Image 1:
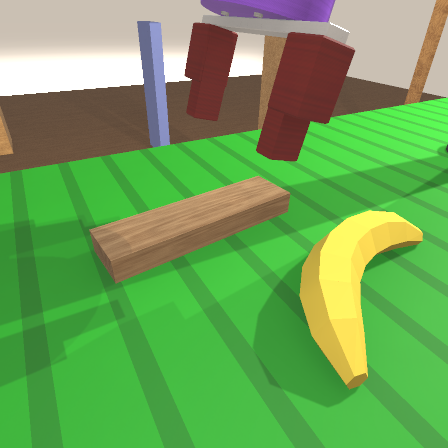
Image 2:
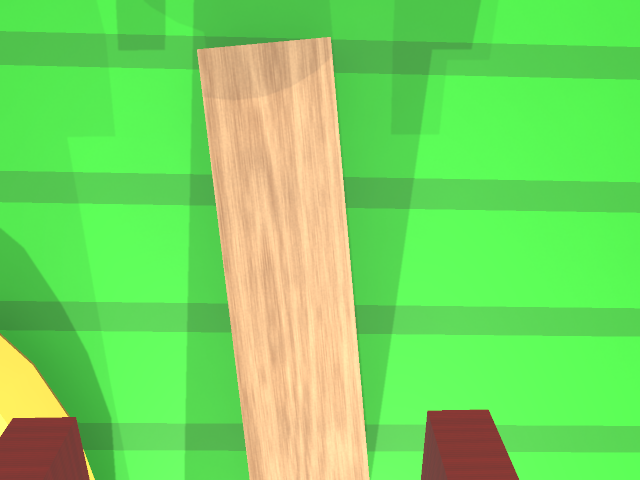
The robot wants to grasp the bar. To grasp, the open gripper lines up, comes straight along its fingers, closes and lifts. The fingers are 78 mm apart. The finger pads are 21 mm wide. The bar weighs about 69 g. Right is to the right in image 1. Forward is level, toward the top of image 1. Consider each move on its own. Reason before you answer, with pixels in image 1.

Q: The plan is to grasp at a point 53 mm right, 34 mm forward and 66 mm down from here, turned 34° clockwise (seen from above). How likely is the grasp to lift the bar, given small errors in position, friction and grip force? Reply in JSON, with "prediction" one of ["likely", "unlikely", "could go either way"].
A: Open fingertips: (296, 221) and (285, 178)
Their height above the table: 8 mm
Way in: clear.
The fingers overlap it by 9 mm from their tips.
They meet a corner or a slope.
That's too steep for friction to hold.
Answer: {"prediction": "unlikely"}

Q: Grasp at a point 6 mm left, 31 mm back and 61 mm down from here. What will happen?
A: Open fingertips: (197, 209) and (255, 265)
Their height above the table: 13 mm
Way in: a finger hits the bar at (201, 193).
Answer: A finger hits the bar on the way in.

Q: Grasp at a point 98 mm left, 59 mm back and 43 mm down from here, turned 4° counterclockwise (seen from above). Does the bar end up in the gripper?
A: Open fingertips: (55, 207) and (90, 270)
Their height above the table: 31 mm
Way in: clear.
Between the pads: nothing. They close 39 mm to the side of it.
Answer: No

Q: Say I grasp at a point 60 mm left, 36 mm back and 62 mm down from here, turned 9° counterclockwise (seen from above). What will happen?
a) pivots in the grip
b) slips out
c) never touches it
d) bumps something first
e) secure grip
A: Open fingertips: (120, 214) and (176, 266)
Their height above the table: 12 mm
Way in: clear.
The fingers overlap it by 9 mm from their tips.
Width at the pads: 41 mm
Once gripped, the pads press on it head-on.
Weight: about 69 g
Center of mass: (200, 219)
The pads can hold that.
Answer: e

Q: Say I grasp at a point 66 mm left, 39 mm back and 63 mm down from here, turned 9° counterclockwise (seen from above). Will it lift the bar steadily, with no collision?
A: Open fingertips: (110, 217) and (165, 270)
Their height above the table: 12 mm
Way in: clear.
The fingers overlap it by 10 mm from their tips.
Width at the pads: 41 mm
Once gripped, the pads press on it head-on.
Weight: about 69 g
Center of mass: (200, 219)
The pads can hold that.
Answer: Yes.

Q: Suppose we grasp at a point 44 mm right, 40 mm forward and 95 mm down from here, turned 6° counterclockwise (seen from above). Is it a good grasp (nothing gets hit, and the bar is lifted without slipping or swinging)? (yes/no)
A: Open fingertips: (248, 203) and (308, 240)
Their height above the table: -20 mm
Way in: a finger hits the table at (252, 177).
Answer: no

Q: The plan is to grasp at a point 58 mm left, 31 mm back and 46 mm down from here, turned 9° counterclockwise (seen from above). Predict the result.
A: Open fingertips: (121, 192) and (179, 240)
Their height above the table: 29 mm
Way in: clear.
Between the pads: nothing. They close 8 mm short of it.
Answer: The fingers miss it, and close on air.
